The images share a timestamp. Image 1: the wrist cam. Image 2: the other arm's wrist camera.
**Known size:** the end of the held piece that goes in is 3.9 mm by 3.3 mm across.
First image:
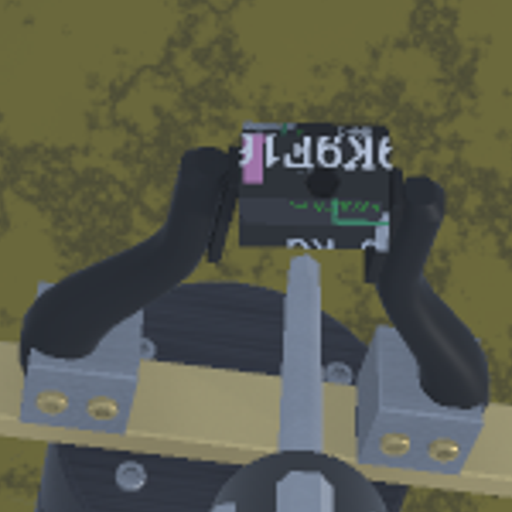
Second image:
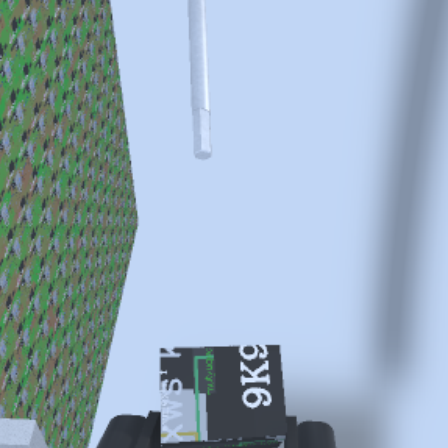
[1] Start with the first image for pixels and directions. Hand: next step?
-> Swing the held piece's tail end 4° toward the top of the picture, pivoting on its tip. Roll it 19° clockwise, as seen from its tail end. Shift the held piece 2.3 mm right and 4.0 mm toward the top of the picture. Then slide it straight in.
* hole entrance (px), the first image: (322, 182)
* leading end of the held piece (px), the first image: (303, 269)
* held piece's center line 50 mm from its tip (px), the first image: (301, 402)
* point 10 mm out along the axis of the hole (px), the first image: (322, 193)
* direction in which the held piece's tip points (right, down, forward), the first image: [0.03, -0.16, 0.99]
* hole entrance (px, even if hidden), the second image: (223, 362)
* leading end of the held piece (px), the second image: (202, 155)
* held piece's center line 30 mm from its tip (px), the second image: (198, 37)
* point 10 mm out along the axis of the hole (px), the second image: (220, 313)
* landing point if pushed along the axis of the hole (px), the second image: (212, 356)
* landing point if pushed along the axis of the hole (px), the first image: (305, 212)
